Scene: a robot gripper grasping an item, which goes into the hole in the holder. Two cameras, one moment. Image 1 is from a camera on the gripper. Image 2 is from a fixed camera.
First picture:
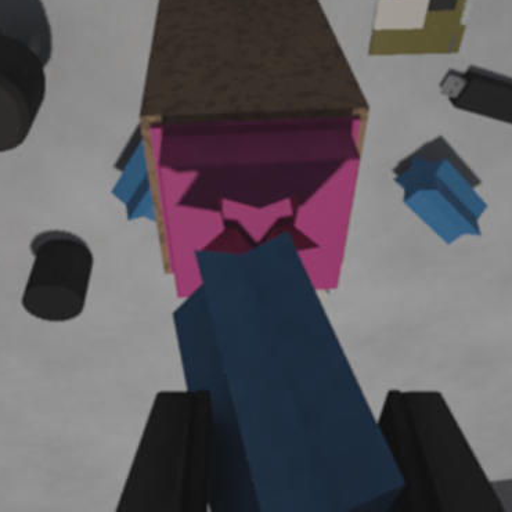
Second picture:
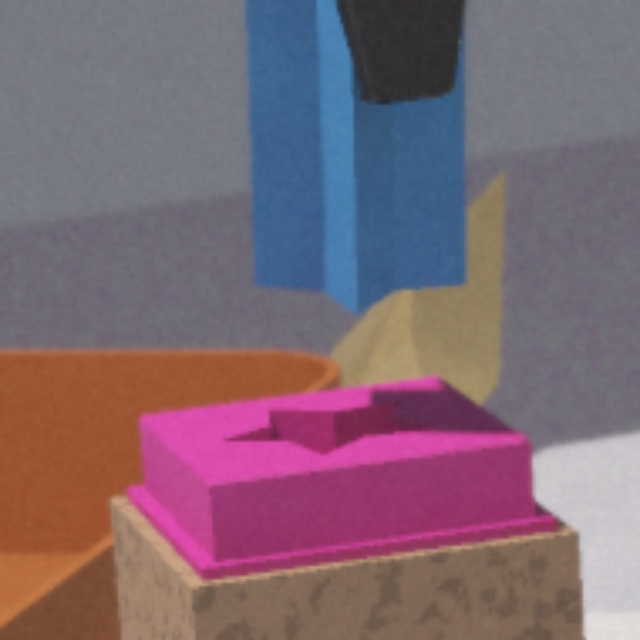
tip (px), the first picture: (242, 283)
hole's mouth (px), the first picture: (259, 236)
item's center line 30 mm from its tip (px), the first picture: (300, 459)
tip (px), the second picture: (361, 272)
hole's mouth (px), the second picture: (329, 426)
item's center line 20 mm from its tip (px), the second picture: (358, 116)
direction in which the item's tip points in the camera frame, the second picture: [0.05, 0.90, 0.44]
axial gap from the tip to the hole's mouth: 17.3 mm
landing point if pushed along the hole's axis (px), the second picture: (371, 411)
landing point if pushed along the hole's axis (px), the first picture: (236, 214)
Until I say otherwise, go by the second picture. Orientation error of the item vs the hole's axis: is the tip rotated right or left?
left
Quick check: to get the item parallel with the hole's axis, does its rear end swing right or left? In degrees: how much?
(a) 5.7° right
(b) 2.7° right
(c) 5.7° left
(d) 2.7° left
d
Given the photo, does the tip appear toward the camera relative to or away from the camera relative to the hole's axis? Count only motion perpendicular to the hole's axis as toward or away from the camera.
away
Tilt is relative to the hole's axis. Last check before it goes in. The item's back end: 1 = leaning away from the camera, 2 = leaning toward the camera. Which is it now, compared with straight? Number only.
2
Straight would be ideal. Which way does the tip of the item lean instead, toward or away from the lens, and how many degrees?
Away from the lens, 10.9°
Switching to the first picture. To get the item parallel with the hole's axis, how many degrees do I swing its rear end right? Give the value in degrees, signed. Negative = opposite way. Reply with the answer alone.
-11.2
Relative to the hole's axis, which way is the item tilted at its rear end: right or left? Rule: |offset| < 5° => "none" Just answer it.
right
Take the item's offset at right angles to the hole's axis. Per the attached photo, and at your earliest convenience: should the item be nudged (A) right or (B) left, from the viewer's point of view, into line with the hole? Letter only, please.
A
